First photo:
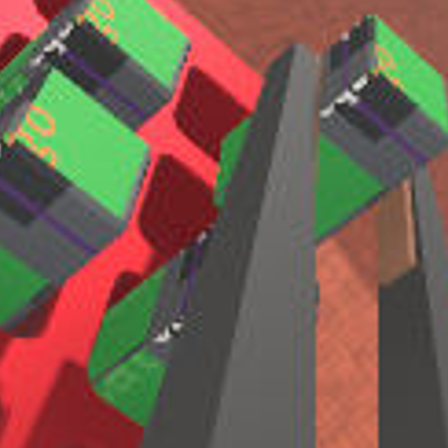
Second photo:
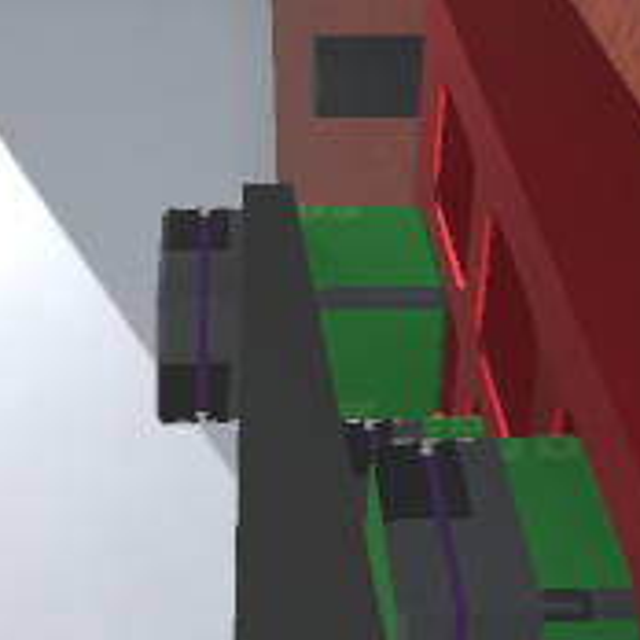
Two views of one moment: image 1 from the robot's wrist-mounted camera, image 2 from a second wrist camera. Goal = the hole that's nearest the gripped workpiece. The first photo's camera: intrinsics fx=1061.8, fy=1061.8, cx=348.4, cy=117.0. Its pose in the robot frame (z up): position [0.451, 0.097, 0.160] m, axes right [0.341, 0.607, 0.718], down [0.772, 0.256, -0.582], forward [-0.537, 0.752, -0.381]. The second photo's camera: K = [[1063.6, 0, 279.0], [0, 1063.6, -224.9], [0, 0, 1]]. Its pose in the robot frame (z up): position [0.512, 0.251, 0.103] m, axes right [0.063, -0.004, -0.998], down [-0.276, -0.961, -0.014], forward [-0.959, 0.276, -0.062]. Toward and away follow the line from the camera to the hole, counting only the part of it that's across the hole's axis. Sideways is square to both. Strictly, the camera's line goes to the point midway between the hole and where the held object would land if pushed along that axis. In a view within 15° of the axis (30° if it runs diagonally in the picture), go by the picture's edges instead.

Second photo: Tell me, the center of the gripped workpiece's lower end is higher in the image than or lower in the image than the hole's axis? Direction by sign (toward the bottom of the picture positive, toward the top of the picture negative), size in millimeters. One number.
-3.5
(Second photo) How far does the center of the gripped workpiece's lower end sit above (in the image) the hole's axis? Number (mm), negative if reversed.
3.5
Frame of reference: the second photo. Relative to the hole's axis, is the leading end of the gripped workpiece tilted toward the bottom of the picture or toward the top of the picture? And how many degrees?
0°
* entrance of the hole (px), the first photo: [204, 230]
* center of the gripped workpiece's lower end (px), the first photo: [255, 202]
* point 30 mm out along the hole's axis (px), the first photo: [333, 125]
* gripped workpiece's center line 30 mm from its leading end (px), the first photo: [389, 94]
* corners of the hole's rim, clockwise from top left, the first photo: [164, 149], [262, 229], [246, 317], [135, 231]
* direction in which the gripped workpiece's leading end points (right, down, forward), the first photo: [-0.72, 0.58, 0.38]
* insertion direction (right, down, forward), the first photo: [-0.72, 0.58, 0.38]
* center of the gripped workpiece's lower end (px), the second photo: [431, 306]
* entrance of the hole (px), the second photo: [503, 336]
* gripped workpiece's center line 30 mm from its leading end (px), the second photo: [199, 310]
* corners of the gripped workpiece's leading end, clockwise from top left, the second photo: [422, 211], [448, 296], [440, 411], [416, 315]
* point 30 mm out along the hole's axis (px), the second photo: [271, 340]
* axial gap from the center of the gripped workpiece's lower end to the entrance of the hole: 9.2 mm
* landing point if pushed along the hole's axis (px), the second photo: [501, 305]
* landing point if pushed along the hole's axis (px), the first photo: [218, 232]
